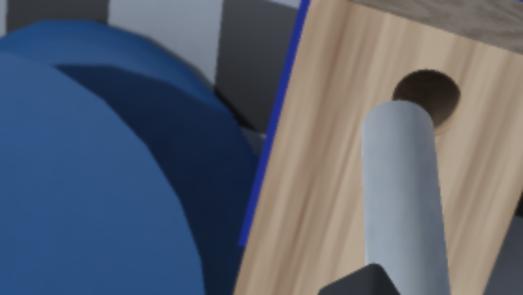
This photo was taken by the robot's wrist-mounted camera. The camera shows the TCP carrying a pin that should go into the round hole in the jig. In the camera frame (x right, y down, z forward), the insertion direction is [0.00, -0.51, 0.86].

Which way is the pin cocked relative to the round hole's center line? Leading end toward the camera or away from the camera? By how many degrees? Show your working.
Leading end at (397, 127)
30 mm back along its center line: (405, 249)
If it were straight, that would be at (393, 200)
The difference has a component of 51.9 px away from the camera
At about 6.35 px/mm, that's 51.9 / 6.35 = 8.2 mm
Its back end leans asin(8.2 / 30) = 16° that way, so its leading end points toward the camera
So: Toward, 16°
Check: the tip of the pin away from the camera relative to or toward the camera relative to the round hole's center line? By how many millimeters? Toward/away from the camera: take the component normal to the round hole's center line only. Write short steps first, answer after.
Leading end at (397, 127), round hole at (426, 103)
Gap along the axis ≈ 18.8 mm
Pushed straight in, it lands at (399, 90)
Its miss has a component of 12.8 px toward the camera
Scale that way ≈ 5.44 px/mm
Offset = 12.8 / 5.44 = 2.4 mm
So: Toward, 2.4 mm
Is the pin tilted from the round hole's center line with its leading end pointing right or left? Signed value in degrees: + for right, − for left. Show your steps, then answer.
Leading end at (397, 127)
30 mm back along its center line: (405, 249)
If it were straight, that would be at (393, 200)
The difference has a component of 12.2 px right
At about 6.96 px/mm, that's 12.2 / 6.96 = 1.8 mm
Its back end leans asin(1.8 / 30) = 3° that way, so its leading end points left
So: -3
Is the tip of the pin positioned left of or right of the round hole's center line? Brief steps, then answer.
Leading end at (397, 127), round hole at (426, 103)
Gap along the axis ≈ 18.8 mm
Pushed straight in, it lands at (399, 90)
Its miss has a component of 28.0 px left
Scale that way ≈ 5.62 px/mm
Offset = 28.0 / 5.62 = 5.0 mm
So: Left
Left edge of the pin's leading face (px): (367, 127)
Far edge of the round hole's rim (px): (426, 137)
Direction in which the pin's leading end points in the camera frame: [-0.05, -0.72, 0.69]
